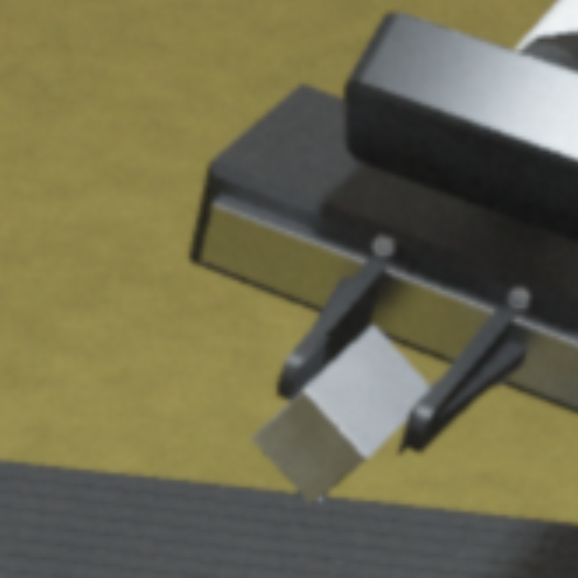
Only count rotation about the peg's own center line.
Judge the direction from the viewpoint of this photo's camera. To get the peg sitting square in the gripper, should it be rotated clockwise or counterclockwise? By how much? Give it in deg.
29 deg counterclockwise
